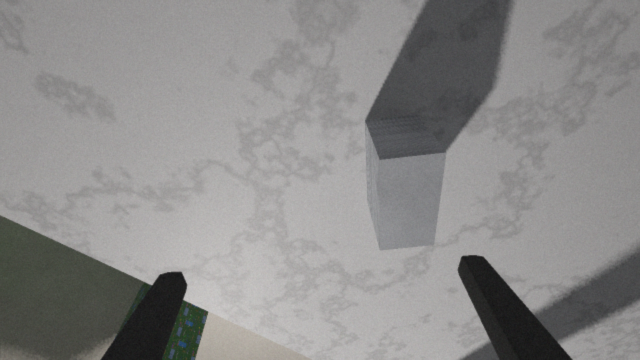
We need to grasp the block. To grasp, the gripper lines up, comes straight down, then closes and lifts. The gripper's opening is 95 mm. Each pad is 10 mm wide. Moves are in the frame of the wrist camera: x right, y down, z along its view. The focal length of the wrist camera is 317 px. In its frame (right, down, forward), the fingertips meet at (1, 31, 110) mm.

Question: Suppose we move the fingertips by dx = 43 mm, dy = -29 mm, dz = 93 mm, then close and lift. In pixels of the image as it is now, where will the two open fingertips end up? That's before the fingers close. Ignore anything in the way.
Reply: (313, 187) and (461, 179)

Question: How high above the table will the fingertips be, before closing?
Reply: 4 mm

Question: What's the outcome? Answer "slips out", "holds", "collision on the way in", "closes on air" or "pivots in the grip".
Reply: holds

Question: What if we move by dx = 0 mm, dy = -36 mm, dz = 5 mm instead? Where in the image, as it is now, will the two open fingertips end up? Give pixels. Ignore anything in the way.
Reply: (190, 175) and (453, 161)

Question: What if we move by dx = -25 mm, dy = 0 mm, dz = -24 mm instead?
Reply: (54, 306) and (405, 286)
